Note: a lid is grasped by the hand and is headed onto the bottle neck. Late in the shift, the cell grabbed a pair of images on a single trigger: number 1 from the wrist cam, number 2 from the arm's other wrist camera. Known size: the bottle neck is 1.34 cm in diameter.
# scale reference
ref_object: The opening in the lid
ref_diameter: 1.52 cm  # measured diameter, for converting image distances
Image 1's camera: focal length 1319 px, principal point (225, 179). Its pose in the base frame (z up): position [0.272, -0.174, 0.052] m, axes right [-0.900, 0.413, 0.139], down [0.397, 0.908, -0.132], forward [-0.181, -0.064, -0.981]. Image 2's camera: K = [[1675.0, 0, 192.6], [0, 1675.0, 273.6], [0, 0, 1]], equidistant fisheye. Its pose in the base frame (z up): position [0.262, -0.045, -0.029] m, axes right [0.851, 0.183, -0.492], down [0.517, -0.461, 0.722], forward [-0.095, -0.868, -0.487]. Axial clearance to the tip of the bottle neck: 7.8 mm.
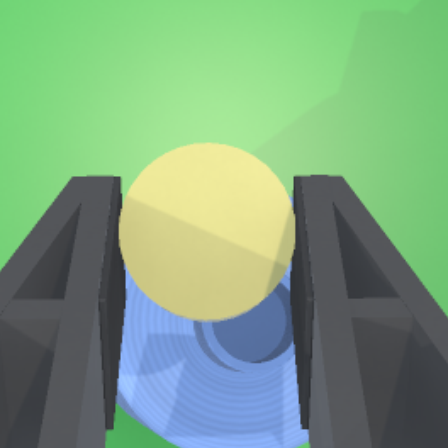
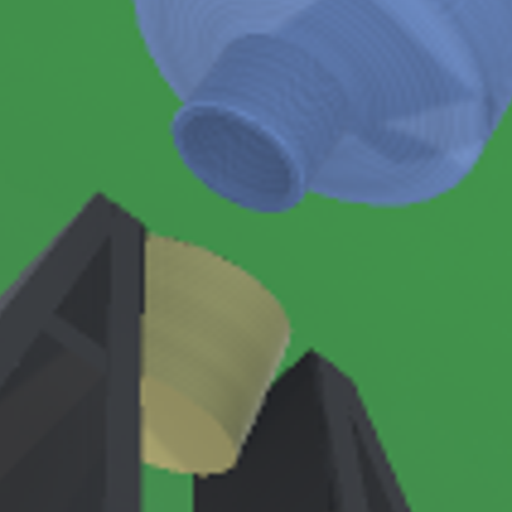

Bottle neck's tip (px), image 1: (255, 318)
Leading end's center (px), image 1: (208, 240)
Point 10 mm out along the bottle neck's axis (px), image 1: (269, 315)
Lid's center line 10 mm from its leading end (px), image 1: (207, 232)
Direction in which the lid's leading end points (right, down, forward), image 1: [-0.01, 0.13, 0.99]
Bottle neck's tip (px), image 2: (236, 160)
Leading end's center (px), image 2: (194, 296)
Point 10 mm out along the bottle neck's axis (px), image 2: (179, 241)
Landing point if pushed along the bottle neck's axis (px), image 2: (235, 235)
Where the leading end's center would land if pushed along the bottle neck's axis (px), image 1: (200, 245)
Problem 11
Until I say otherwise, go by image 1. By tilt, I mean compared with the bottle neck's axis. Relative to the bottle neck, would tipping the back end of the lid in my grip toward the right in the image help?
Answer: Yes
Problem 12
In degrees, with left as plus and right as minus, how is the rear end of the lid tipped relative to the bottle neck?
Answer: +8°
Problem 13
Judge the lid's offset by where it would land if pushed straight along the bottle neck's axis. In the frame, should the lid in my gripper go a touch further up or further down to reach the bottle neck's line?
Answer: down
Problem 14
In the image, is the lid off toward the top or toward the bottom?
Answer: Top
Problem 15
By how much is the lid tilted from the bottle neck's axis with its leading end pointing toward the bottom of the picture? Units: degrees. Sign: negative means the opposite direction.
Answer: 0
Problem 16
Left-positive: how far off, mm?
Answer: 7 mm
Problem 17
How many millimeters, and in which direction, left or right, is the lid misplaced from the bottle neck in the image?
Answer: 7 mm, left
